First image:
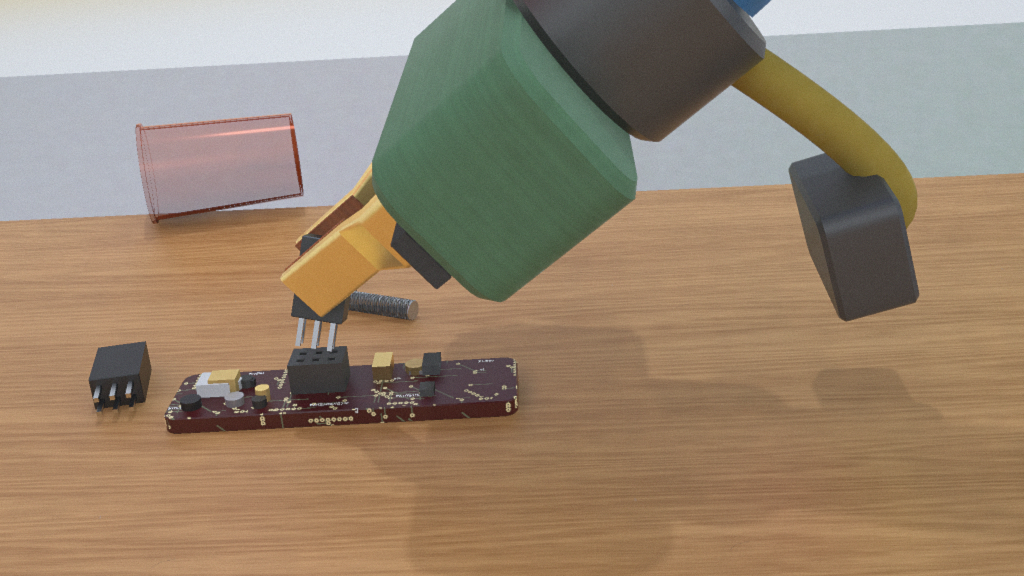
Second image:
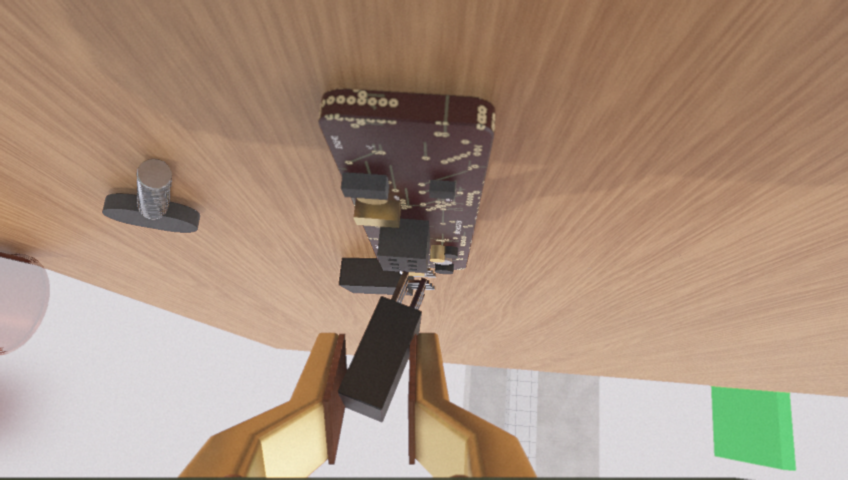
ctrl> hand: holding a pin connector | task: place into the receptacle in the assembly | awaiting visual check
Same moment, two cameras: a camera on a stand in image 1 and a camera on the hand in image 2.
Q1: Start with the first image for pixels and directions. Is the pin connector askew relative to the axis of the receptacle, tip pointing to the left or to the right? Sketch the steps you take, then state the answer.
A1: Tip at (315, 346)
10 mm back along its center line: (319, 316)
If it were straight, that would be at (311, 318)
The difference has a component of 8.7 px to the right
At about 3.18 px/mm, that's 8.7 / 3.18 = 2.7 mm
Its back end leans asin(2.7 / 10) = 16° that way, so its tip points to the left
Final answer: left
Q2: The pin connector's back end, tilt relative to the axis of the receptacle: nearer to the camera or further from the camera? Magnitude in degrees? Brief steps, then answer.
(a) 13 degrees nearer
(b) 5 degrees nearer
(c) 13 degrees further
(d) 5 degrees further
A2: Tip at (315, 346)
10 mm back along its center line: (319, 316)
If it were straight, that would be at (311, 318)
The difference has a component of 2.8 px further from the camera
At about 1.25 px/mm, that's 2.8 / 1.25 = 2.2 mm
Its back end leans asin(2.2 / 10) = 13° that way, so its tip points nearer to the camera
Final answer: c
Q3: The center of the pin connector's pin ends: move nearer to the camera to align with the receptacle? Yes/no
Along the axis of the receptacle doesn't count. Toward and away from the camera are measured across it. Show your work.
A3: The first image: tip at (315, 346), receptacle at (317, 355)
The second image: tip at (414, 283), receptacle at (403, 265)
Let g be the gap along the axis, d the offset away from the first image's camera, and s the offset to the right in the first image
s ≈ -0.3 mm
In the first image it looks 2.9 mm out along the axis: 0.9 g + 0.43 d = 2.9
In the second image it looks 3.5 mm across the axis (right is positive): -0.96 d - 0.29 s = 3.5
Solving: g = 4.9 mm, d = -3.6 mm
Final answer: no
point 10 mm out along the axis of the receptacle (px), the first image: (313, 327)
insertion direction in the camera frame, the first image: [0.06, 0.92, 0.39]
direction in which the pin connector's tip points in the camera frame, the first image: [-0.16, 0.98, 0.12]
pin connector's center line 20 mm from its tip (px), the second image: (385, 351)
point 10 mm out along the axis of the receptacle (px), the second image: (399, 301)
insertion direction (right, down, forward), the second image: [0.08, -0.96, 0.26]
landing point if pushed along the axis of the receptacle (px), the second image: (416, 265)
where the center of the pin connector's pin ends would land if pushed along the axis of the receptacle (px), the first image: (317, 360)
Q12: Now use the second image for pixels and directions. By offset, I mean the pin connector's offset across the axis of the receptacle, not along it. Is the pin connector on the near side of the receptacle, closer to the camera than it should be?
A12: Yes
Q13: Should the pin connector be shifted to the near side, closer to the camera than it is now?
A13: No
